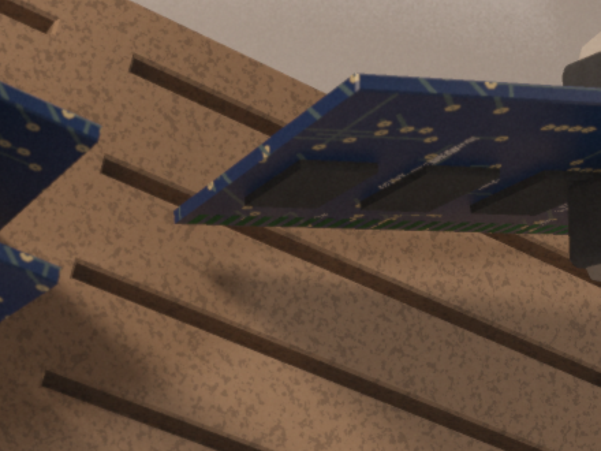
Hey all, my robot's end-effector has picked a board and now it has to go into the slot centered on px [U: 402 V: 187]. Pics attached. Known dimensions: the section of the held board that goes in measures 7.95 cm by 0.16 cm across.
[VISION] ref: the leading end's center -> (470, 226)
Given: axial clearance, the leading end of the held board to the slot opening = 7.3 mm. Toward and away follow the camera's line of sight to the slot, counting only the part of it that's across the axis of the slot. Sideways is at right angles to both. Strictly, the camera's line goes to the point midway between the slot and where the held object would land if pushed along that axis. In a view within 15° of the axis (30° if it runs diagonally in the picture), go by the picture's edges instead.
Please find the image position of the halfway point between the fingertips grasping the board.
(589, 170)

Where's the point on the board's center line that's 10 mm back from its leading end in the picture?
(530, 200)

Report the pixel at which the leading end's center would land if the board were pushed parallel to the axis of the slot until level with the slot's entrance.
(429, 243)

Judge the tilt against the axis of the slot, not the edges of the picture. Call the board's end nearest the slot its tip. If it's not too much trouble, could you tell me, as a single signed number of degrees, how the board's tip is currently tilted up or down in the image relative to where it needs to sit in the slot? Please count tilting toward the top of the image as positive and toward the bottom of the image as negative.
-2°

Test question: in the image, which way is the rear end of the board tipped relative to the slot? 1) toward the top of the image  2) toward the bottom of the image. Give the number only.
1

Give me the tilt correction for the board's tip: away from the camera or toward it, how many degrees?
Toward the camera, 4°

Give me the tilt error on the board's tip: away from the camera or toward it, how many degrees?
Away from the camera, 4°

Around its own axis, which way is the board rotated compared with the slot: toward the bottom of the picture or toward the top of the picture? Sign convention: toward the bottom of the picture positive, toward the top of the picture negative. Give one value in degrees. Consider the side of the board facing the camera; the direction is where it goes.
19

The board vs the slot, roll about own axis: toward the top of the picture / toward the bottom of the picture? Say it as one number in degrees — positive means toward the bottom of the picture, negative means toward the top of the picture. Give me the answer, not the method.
19

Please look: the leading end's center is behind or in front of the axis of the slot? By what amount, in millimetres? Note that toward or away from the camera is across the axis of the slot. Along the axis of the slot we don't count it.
1 mm behind

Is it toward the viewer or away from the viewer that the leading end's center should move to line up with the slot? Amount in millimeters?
1 mm toward

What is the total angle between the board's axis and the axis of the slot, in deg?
4
